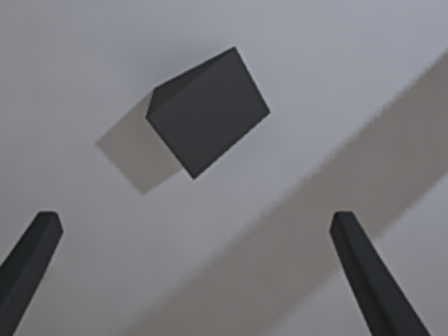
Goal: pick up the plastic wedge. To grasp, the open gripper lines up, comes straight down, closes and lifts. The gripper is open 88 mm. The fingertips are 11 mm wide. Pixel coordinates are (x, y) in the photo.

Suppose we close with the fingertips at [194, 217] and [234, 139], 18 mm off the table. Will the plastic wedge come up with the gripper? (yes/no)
no
